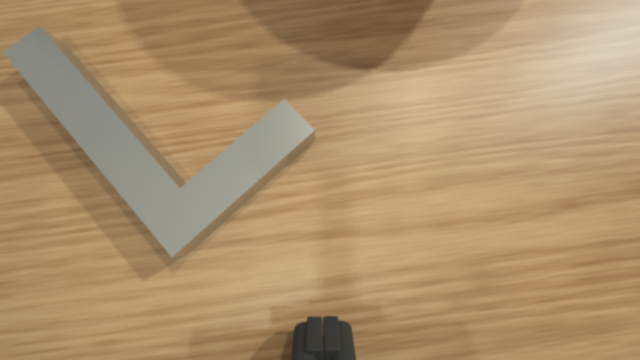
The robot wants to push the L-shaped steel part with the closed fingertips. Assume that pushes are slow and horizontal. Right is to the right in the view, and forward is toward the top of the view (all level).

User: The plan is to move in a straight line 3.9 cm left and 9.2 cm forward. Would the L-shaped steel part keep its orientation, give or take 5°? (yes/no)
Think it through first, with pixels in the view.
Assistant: The push goes from (322, 335) to (234, 111).
In the view, it goes mostly up.
The center of mass is at (157, 146).
The push's line passes right of the center of mass.
Pushing up, right of the center of mass, turns it counterclockwise.
Answer: no
